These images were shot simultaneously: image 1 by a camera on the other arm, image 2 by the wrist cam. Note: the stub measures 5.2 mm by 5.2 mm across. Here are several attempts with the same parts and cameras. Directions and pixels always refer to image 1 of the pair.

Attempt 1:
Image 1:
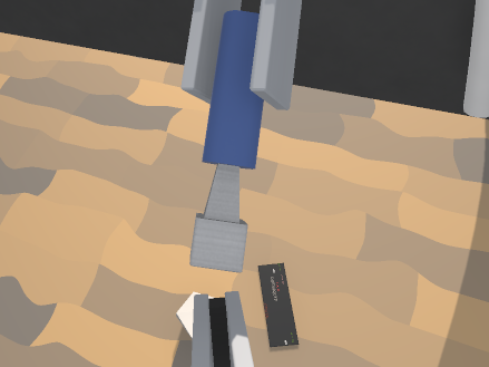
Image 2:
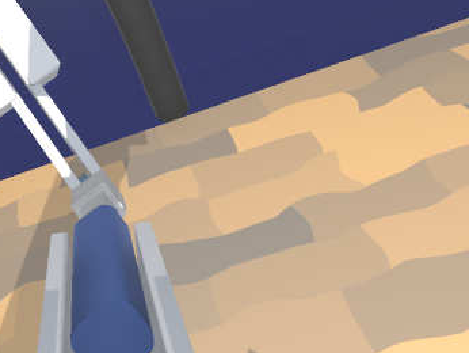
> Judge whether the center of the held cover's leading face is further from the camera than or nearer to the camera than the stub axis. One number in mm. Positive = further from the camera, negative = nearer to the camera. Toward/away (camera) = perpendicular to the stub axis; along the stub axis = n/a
-10
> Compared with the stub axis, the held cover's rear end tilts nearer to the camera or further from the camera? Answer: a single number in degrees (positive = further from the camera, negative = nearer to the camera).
+13
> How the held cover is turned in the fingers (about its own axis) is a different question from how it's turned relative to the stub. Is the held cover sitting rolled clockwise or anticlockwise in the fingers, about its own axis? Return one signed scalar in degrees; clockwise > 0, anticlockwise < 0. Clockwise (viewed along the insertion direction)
-30
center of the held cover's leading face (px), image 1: (214, 263)
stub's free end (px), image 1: (217, 302)
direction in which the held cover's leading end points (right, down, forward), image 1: [-0.14, 0.98, -0.14]
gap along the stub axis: 17 mm

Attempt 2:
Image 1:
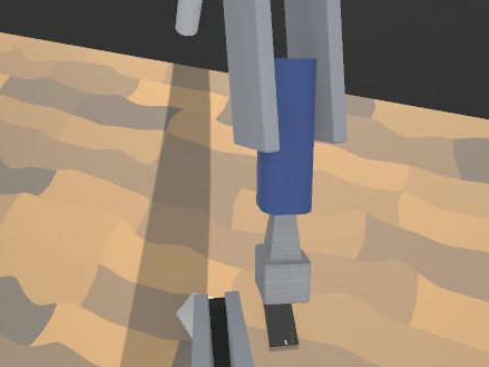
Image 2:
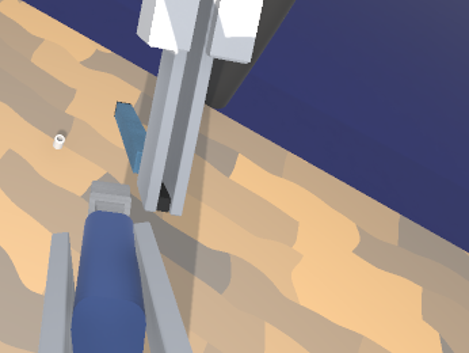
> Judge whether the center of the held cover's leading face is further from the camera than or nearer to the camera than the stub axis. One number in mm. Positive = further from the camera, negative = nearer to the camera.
+3
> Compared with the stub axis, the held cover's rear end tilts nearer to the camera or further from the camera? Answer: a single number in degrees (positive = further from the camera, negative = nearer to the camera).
-2
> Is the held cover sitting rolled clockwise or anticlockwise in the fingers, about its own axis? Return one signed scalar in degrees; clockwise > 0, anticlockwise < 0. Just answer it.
+13
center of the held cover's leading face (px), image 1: (280, 290)
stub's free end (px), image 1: (217, 302)
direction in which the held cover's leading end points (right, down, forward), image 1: [0.00, 0.99, 0.12]
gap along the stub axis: 1 mm

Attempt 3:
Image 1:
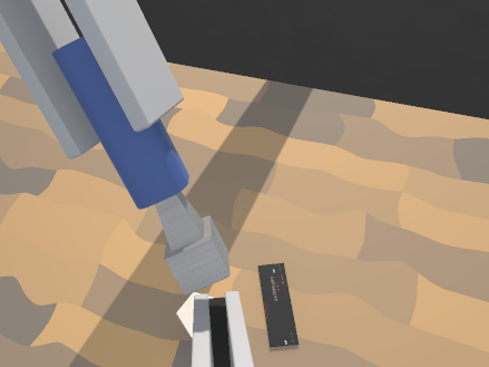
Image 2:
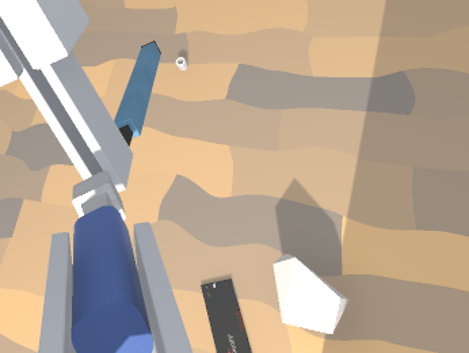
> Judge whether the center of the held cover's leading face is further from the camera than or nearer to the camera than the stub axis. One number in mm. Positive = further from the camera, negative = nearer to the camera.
-7
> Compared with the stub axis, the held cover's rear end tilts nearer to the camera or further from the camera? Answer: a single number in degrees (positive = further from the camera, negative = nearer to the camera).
-7
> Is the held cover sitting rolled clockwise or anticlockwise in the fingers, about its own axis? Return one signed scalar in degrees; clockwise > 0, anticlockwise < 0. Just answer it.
-20
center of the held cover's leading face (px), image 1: (207, 271)
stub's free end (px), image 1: (217, 302)
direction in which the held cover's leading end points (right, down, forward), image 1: [0.43, 0.88, 0.20]
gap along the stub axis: 14 mm

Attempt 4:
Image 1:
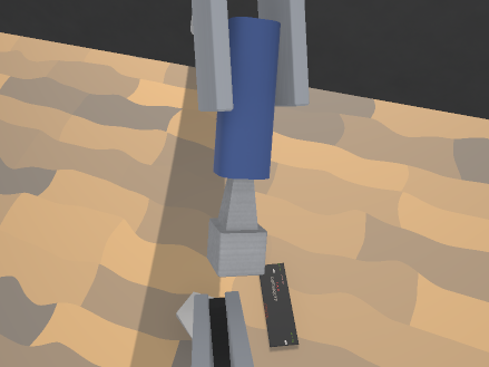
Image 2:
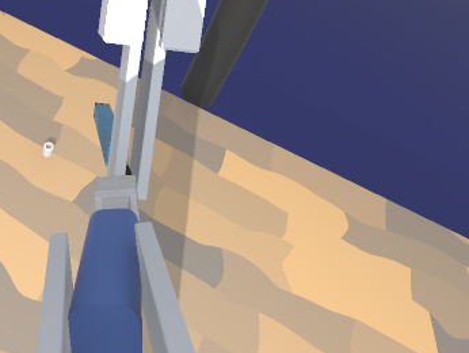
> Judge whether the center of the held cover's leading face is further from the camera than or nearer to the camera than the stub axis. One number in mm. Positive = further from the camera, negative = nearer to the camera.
-3
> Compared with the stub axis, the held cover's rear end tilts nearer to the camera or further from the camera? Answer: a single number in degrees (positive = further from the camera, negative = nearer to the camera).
+2
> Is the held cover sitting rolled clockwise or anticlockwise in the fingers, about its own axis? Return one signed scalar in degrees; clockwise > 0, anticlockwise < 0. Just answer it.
0
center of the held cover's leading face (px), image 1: (234, 265)
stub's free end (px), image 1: (217, 302)
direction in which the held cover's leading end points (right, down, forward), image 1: [-0.07, 1.00, 0.04]
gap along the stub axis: 13 mm

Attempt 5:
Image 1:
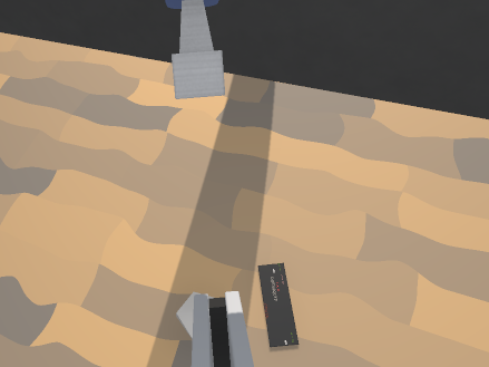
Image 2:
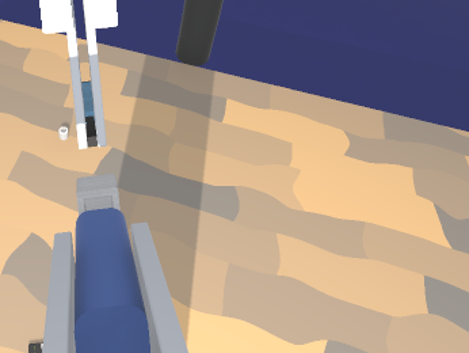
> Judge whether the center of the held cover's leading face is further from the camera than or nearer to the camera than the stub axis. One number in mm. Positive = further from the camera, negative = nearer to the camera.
0
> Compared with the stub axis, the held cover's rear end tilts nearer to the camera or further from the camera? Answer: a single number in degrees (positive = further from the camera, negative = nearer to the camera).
0
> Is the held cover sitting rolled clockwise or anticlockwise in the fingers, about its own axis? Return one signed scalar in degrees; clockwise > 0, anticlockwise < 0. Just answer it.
0
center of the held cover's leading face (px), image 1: (200, 97)
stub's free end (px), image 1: (217, 302)
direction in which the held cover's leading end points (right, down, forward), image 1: [0.08, 0.99, 0.08]
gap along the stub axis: 64 mm

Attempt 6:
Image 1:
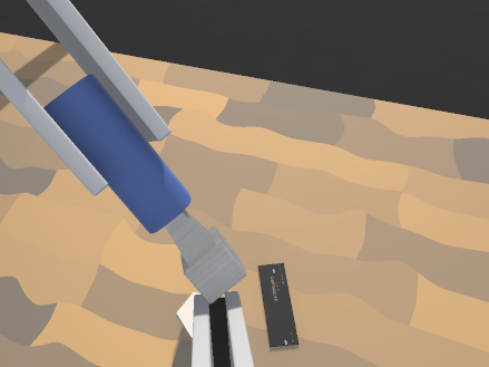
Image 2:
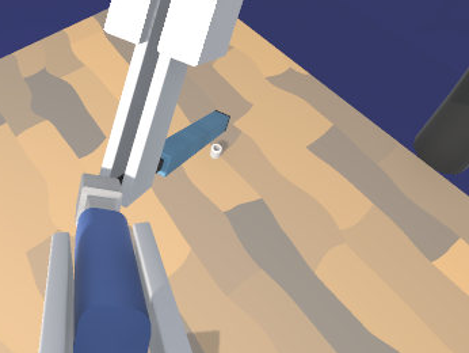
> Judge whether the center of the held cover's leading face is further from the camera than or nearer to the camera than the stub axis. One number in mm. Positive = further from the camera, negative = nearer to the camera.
0
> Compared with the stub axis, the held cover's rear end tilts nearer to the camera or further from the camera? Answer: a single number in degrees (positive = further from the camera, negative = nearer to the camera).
-9
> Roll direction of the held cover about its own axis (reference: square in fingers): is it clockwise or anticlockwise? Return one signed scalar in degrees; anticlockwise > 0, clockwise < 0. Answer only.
-16
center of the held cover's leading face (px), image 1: (224, 277)
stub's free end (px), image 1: (217, 302)
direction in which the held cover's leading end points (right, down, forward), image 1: [0.59, 0.78, 0.20]
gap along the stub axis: 8 mm
